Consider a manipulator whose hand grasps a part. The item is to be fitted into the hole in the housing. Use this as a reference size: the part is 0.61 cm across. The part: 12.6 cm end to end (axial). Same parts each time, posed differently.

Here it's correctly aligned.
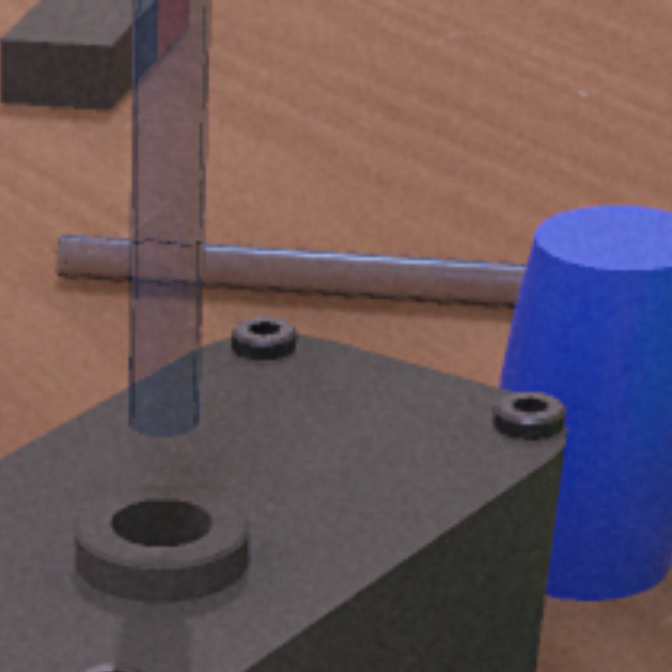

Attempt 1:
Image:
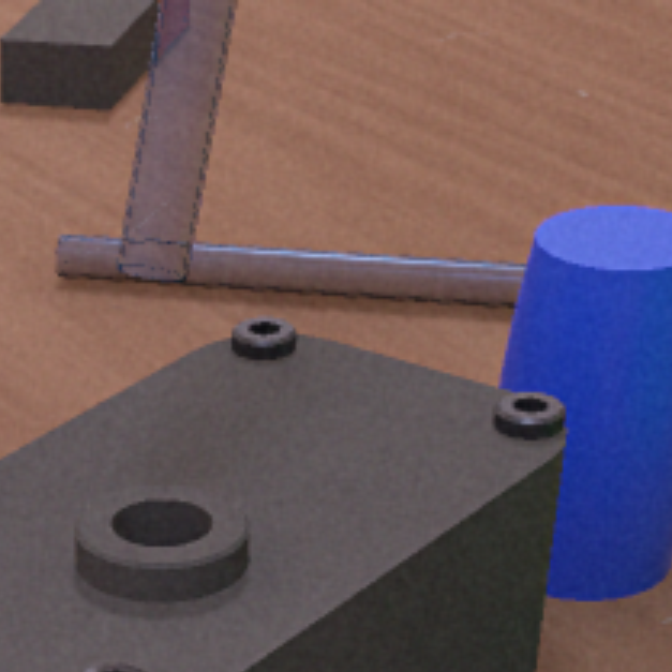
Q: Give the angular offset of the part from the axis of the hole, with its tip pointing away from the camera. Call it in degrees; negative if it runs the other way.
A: -13

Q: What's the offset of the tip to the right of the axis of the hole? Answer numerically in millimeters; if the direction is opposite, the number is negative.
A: -1.3

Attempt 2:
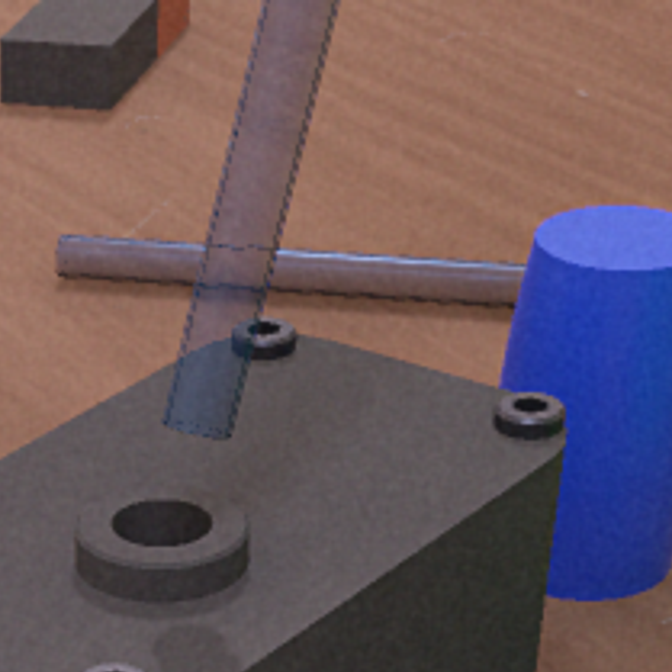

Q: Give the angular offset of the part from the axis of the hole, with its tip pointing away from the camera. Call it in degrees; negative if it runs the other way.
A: -17

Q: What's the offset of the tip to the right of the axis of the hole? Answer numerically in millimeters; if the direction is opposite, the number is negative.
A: 2.8

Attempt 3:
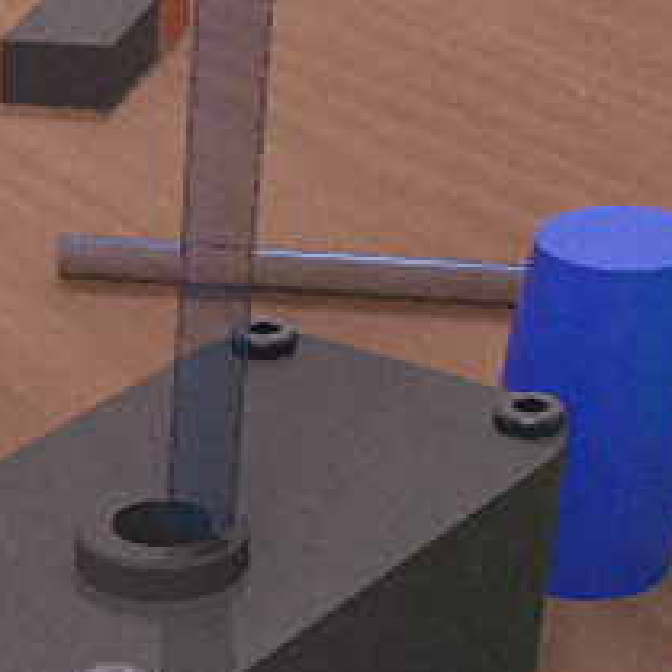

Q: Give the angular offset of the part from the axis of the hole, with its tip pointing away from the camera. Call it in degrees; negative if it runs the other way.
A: 2

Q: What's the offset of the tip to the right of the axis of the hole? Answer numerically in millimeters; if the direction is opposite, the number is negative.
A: 3.4

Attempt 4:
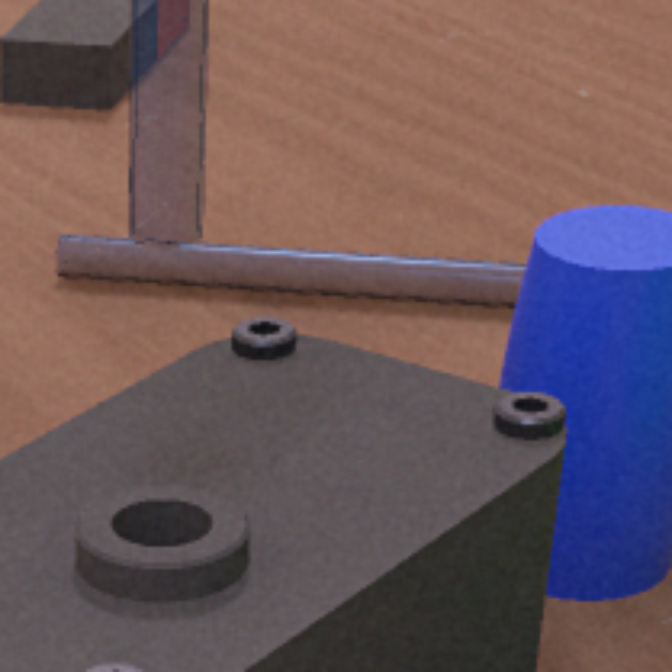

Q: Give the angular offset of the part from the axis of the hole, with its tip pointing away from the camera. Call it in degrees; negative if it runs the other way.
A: 0

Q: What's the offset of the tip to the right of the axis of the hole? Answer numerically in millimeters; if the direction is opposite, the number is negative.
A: -0.1
